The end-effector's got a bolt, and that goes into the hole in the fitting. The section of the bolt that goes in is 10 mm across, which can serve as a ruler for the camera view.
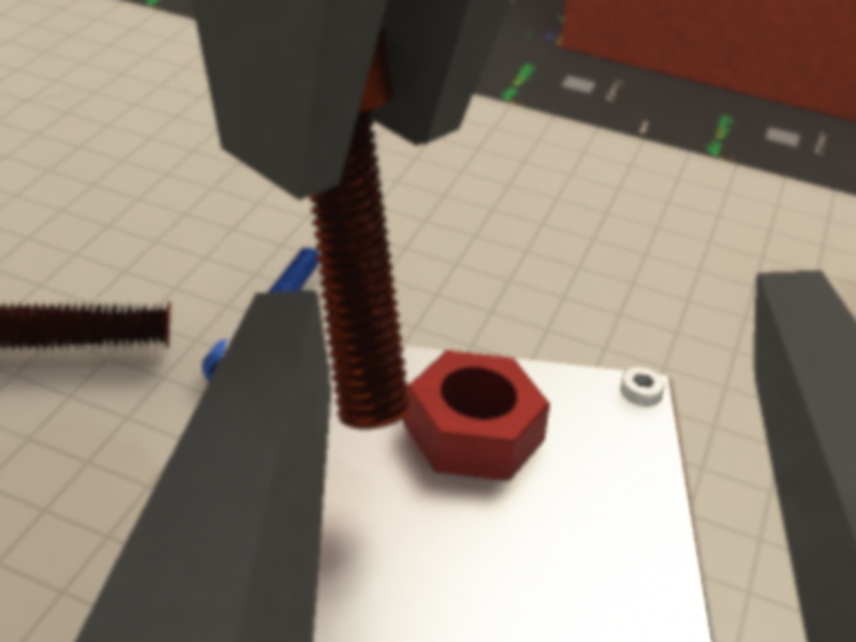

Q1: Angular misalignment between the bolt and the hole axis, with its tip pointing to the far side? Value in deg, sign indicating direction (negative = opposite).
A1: -16
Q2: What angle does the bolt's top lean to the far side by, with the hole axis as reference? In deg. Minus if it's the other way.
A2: 16
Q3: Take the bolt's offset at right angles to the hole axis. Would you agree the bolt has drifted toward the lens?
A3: Yes
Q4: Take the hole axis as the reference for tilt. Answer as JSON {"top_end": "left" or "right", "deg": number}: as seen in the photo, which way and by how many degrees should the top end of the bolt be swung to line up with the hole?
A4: {"top_end": "right", "deg": 13}
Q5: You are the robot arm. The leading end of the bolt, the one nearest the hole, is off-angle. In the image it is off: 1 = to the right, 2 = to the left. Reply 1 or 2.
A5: 1
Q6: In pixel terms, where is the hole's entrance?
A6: (478, 392)
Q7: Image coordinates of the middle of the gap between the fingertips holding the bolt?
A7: (342, 146)
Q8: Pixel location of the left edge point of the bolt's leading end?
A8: (338, 418)
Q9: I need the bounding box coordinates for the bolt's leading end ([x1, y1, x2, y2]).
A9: [338, 398, 410, 431]
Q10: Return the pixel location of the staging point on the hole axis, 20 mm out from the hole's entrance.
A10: (493, 275)
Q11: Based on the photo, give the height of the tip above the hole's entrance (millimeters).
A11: 7.2
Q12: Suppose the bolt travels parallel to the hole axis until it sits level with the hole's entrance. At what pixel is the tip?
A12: (370, 458)
